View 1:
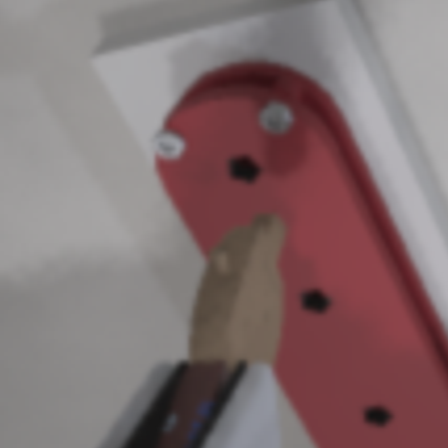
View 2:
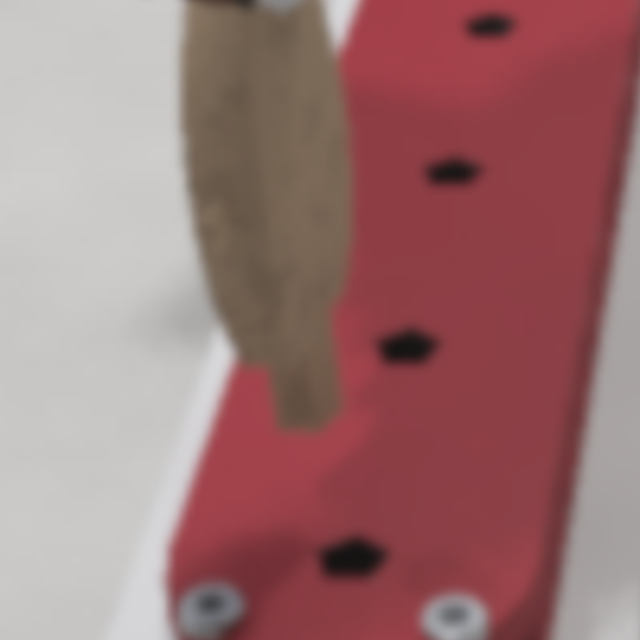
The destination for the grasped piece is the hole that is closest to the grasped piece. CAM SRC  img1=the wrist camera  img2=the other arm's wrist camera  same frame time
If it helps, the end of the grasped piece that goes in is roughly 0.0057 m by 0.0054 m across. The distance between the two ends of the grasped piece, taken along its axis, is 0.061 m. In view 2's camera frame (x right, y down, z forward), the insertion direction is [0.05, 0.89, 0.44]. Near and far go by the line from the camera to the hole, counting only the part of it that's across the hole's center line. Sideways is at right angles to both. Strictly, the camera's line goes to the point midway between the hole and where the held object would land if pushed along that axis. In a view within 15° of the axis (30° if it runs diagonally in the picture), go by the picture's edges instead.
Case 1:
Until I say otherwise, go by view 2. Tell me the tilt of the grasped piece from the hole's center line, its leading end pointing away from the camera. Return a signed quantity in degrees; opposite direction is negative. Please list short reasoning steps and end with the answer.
Leading end at x=307, y=415
30 mm back along its center line: x=259, y=88
If it were straight, that would be at x=280, y=89
The difference has a component of 3.4 px farther from the camera
At about 6.35 px/mm, that's 3.4 / 6.35 = 0.5 mm
Its tail end leans asin(0.5 / 30) = 1° that way, so its leading end points closer to the camera
Answer: -1
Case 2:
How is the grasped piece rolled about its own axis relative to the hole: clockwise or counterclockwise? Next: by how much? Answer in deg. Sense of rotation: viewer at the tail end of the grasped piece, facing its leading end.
Hard to tell from this view: somewhere between 29° clockwise and 1° counterclockwise. I'd look again from closer, or from another side.
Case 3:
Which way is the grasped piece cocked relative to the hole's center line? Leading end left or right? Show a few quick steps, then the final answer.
Leading end at x=307, y=415
30 mm back along its center line: x=259, y=88
If it were straight, that would be at x=280, y=89
The difference has a component of 20.6 px left
At about 13.16 px/mm, that's 20.6 / 13.16 = 1.6 mm
Its tail end leans asin(1.6 / 30) = 3° that way, so its leading end points right
Answer: right
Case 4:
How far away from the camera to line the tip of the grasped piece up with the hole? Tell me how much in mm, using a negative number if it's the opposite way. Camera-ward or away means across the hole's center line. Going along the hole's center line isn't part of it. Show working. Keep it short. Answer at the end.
View 2: leading end at x=307, y=415, hole at x=352, y=558
View 1: leading end at x=268, y=224, hole at x=244, y=169
Let g be the gap along the axis, d the offset away from view 2's camera, and s the offset to the right in view 2
s ≈ -2.6 mm
In view 2 it looks 11.5 mm out along the axis: 0.79 g + 0.61 d = 11.5
In view 1 it looks 7.2 mm across the axis (right is positive): 0.83 d - 0.56 s = 7.2
Solving: g = 9.2 mm, d = 6.9 mm
Answer: -6.9
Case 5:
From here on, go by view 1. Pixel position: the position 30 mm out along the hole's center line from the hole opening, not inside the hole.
x=194, y=279
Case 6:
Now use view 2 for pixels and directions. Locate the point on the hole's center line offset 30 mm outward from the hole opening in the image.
x=326, y=238
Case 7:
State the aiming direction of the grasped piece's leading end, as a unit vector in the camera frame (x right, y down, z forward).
[0.10, 0.90, 0.43]
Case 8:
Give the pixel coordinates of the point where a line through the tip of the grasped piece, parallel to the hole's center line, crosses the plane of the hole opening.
x=315, y=509
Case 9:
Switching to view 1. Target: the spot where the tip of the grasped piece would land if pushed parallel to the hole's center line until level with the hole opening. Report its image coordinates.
x=281, y=192
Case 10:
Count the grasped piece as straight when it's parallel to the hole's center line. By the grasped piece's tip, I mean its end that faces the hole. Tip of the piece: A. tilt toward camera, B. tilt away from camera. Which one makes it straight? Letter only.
A
